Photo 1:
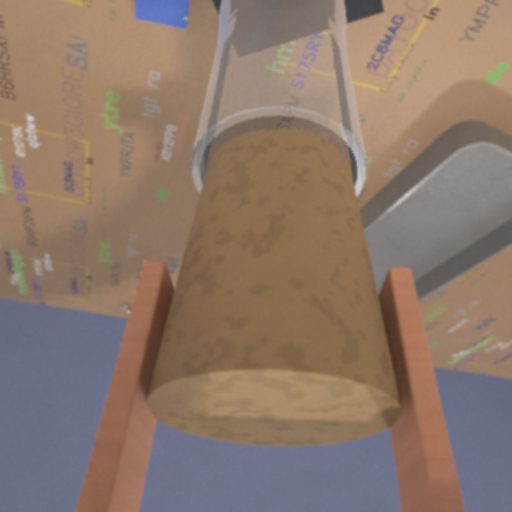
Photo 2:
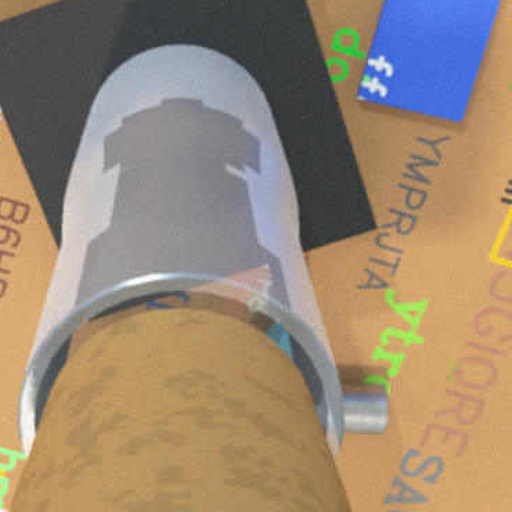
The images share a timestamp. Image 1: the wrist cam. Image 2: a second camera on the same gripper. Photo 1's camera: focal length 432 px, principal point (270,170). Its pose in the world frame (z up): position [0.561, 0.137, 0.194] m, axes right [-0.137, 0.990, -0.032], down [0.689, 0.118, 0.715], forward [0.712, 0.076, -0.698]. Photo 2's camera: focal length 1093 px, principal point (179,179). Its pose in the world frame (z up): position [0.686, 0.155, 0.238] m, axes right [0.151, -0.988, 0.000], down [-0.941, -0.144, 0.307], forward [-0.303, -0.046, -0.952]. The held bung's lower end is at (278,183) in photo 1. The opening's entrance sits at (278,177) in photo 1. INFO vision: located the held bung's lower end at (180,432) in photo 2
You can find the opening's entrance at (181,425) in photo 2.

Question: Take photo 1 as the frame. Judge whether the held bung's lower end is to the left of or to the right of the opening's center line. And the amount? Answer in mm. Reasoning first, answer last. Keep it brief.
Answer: Leading end at (278,183), opening at (278,177)
Gap along the axis ≈ 1.6 mm
Pushed straight in, it lands at (278,177)
Its miss has a component of 0.5 px to the right
Scale that way ≈ 4.9 px/mm
Offset = 0.5 / 4.9 = 0.1 mm
So: 0.1 mm right

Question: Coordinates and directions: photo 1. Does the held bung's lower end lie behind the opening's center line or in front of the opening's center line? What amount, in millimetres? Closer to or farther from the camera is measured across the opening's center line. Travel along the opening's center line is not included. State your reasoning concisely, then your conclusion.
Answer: Photo 1: leading end at (278,183), opening at (278,177)
Photo 2: leading end at (180,432), opening at (181,425)
Let g be the gap along the axis, d the offset away from photo 1's camera, and s the offset to the right in photo 1
s ≈ 0.1 mm
In photo 1 it looks 1.3 mm out along the axis: 0.73 g + 0.69 d = 1.3
In photo 2 it looks 0.7 mm out along the axis: 0.51 g - 0.86 d - 0.02 s = 0.7
Solving: g = 1.6 mm, d = 0.2 mm
So: 0.2 mm behind
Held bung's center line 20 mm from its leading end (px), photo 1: (276,270)
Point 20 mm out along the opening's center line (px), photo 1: (276,262)
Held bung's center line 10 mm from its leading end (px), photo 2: (180,486)
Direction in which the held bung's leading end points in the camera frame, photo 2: [0.00, -0.31, 0.95]
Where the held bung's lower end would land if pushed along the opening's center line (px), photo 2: (180,425)
